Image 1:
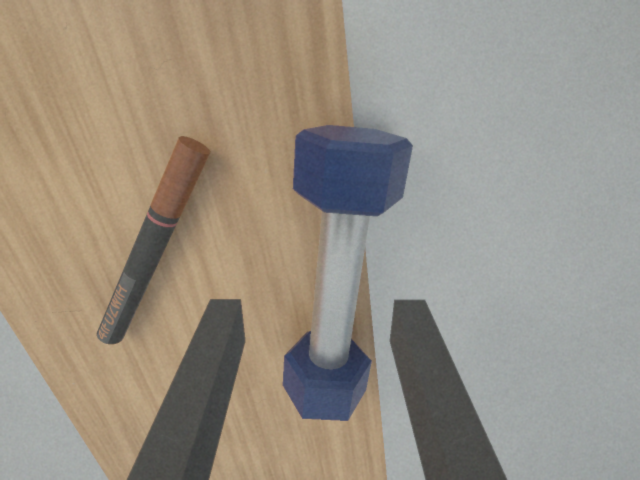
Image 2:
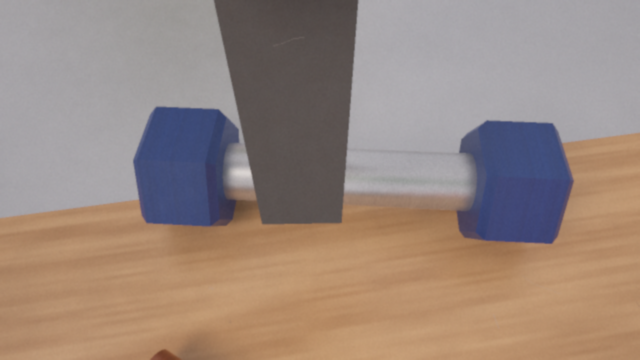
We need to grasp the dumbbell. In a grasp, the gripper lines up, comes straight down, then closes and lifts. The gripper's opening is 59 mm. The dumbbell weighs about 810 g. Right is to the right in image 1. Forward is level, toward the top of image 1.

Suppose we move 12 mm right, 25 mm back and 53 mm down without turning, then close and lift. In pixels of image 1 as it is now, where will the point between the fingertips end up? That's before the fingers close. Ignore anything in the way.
(339, 295)

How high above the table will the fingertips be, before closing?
22 mm

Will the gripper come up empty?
No

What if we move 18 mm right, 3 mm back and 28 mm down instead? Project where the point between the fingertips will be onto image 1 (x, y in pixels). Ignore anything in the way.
(355, 286)
